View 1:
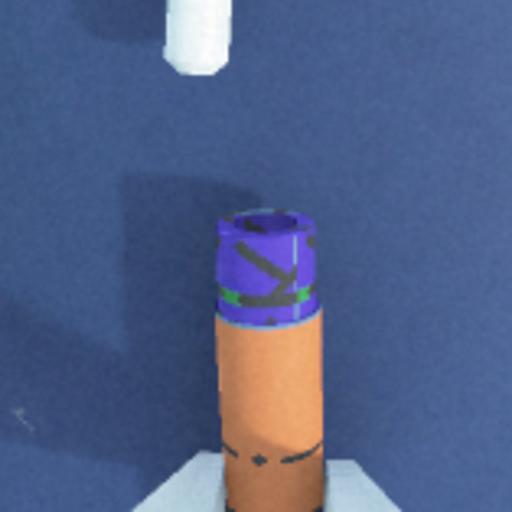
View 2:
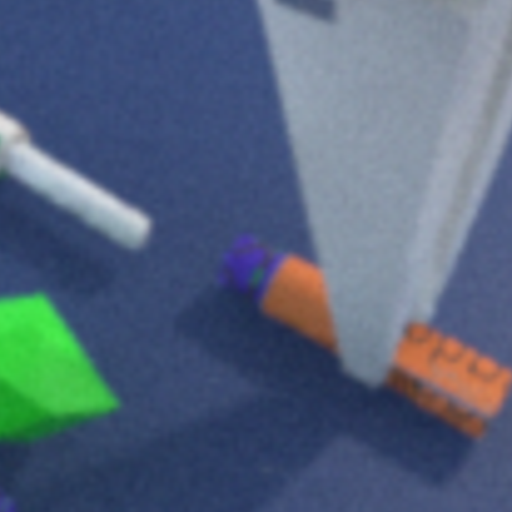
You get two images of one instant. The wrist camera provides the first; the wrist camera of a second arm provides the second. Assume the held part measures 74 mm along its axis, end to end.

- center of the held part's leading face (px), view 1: x=264, y=222
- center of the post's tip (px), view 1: x=195, y=72
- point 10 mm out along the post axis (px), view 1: x=192, y=146
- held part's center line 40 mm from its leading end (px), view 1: x=274, y=470
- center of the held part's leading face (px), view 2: x=233, y=258
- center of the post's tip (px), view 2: x=143, y=237
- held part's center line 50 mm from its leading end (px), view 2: x=411, y=358
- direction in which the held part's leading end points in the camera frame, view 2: [-0.77, -0.47, 0.43]
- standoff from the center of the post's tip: 2.03 cm
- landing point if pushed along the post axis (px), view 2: x=168, y=218
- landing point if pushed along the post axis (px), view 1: x=272, y=75

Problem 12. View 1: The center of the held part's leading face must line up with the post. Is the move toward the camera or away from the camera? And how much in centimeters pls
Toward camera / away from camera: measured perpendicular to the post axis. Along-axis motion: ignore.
toward, 0.06 cm

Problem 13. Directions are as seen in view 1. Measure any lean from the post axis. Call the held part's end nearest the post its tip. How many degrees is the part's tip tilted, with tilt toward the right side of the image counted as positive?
-5°

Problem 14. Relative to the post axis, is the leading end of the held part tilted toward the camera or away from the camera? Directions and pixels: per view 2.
toward

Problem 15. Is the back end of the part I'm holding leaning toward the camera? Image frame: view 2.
No.

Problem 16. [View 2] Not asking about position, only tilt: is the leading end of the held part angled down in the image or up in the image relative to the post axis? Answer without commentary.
down

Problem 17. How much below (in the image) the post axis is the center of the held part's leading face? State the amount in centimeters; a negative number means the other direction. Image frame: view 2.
-0.73

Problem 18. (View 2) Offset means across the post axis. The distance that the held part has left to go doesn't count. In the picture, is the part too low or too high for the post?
It's too high in the picture.
